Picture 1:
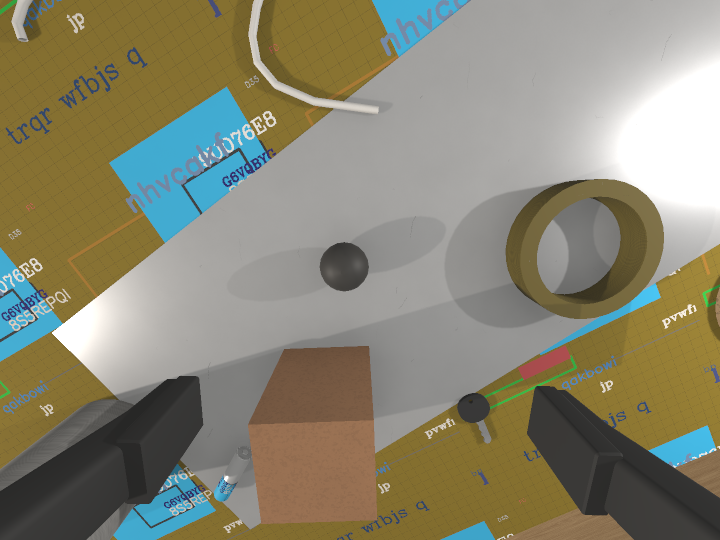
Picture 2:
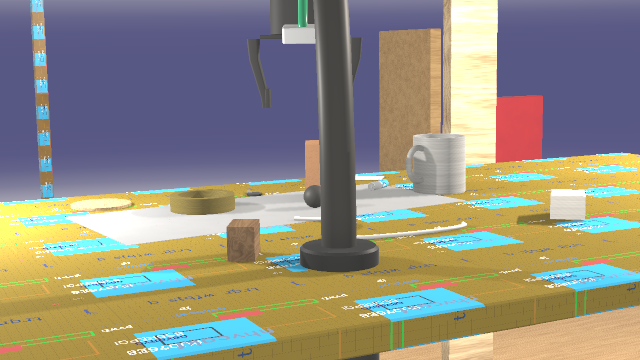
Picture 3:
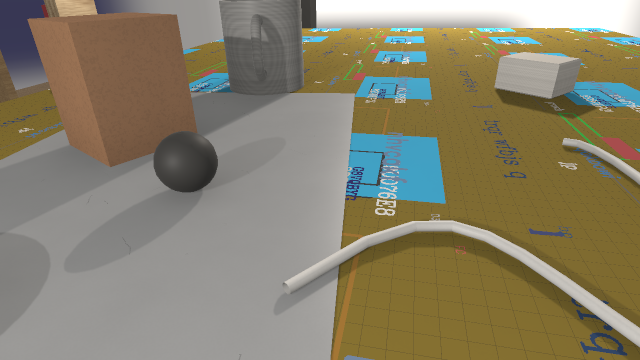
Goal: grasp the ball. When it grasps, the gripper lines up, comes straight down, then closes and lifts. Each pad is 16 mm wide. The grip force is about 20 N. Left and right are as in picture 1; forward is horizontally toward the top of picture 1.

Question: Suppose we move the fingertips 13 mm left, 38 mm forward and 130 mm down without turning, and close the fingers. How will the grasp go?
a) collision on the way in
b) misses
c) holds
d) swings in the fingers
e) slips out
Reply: e
